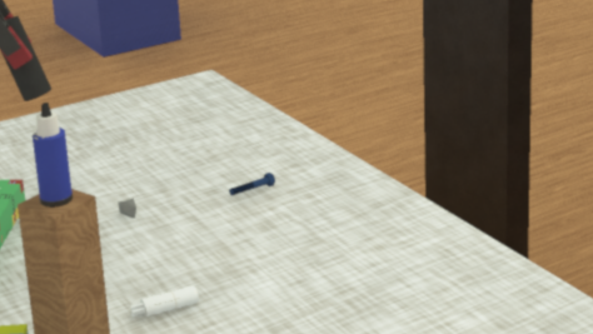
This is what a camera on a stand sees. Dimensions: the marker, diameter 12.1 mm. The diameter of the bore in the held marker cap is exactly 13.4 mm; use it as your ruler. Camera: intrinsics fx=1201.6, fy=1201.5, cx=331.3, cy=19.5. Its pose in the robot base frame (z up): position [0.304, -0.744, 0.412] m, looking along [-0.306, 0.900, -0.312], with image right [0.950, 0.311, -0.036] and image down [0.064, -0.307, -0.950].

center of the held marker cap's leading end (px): (38, 95)
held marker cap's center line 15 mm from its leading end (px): (26, 70)
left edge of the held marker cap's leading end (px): (24, 101)
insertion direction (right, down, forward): [0.04, 0.95, 0.31]
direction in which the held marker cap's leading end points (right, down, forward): [0.37, 0.91, 0.20]
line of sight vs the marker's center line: 69.0°
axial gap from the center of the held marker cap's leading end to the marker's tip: 2.8 mm
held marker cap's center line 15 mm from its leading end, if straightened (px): (35, 69)
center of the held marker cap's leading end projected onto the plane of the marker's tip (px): (38, 99)

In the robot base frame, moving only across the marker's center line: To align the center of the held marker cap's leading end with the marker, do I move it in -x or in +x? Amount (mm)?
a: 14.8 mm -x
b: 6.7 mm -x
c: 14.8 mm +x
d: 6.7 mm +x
d

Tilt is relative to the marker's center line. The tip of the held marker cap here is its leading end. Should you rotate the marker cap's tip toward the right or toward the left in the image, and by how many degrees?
Toward the left, 17.3°

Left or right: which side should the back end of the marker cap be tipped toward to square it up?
Right

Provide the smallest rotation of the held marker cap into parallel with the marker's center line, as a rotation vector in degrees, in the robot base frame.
[-1, 20, 0]

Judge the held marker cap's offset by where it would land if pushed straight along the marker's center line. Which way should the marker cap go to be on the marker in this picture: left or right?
right

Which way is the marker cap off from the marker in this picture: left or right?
left

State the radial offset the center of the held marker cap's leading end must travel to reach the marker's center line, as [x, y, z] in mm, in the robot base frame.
[6.7, -4.5, 0.0]

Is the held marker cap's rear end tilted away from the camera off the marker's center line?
yes

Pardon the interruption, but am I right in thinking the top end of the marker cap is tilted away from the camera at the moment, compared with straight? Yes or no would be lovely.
Yes

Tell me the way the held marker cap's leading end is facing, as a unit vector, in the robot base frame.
[0.34, 0.02, -0.94]

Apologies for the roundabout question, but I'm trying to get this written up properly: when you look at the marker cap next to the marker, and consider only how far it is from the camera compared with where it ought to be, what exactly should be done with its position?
Move it closer to the camera

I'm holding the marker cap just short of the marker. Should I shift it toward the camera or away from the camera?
I should shift it toward the camera.
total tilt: 20.1°
